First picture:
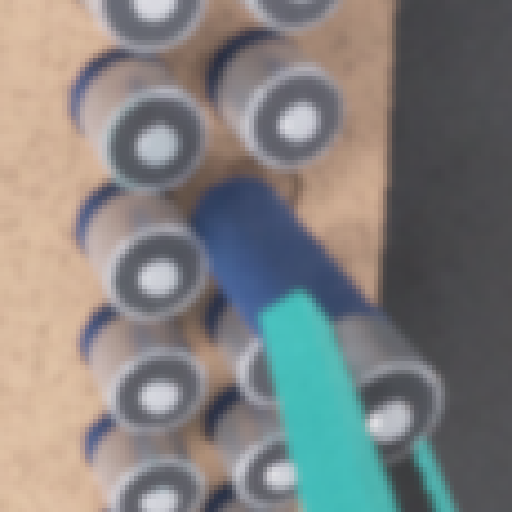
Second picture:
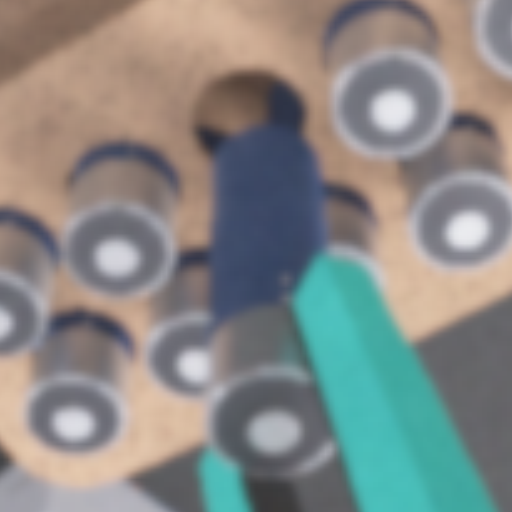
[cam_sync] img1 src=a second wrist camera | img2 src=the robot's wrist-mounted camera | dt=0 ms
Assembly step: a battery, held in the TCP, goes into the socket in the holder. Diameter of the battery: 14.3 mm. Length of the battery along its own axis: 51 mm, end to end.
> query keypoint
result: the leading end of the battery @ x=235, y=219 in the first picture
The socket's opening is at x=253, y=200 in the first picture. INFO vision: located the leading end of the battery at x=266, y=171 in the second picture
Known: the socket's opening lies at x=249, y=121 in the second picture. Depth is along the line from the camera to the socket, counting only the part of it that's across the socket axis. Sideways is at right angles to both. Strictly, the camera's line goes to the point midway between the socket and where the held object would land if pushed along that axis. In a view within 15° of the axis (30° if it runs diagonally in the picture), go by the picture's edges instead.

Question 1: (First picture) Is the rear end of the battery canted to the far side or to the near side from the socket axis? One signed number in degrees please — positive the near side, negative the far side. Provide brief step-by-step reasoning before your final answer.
Leading end at x=235, y=219
50 mm back along its center line: x=387, y=417
If it were straight, that would be at x=387, y=417
The difference has a component of 0.0 px to the near side
At about 6.08 px/mm, that's 0.0 / 6.08 = 0.0 mm
Its rear end leans asin(0.0 / 50) = 0° that way
Final answer: 0
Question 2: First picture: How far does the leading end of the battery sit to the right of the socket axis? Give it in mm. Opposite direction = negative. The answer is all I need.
-3.7
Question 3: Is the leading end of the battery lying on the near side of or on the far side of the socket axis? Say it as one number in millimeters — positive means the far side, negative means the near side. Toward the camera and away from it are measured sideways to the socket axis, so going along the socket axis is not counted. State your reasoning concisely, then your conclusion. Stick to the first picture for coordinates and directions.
The first picture: leading end at x=235, y=219, socket at x=253, y=200
The second picture: leading end at x=266, y=171, socket at x=249, y=121
Let g be the gap along the axis, d the offset away from the first picture's camera, and s the offset to the right in the first picture
s ≈ -3.7 mm
In the first picture it looks 0.4 mm out along the axis: 0.57 g + 0.82 d + 0.01 s = 0.4
In the second picture it looks 6.5 mm out along the axis: 0.49 g - 0.78 d - 0.39 s = 6.5
Solving: g = 5.3 mm, d = -3.2 mm
Final answer: -3.2
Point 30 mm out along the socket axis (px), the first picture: x=337, y=303
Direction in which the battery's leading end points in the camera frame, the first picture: [-0.20, -0.34, 0.92]
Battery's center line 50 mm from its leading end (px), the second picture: x=273, y=426
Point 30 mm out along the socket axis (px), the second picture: x=253, y=251
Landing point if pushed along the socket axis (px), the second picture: x=265, y=150
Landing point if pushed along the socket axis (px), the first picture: x=222, y=203
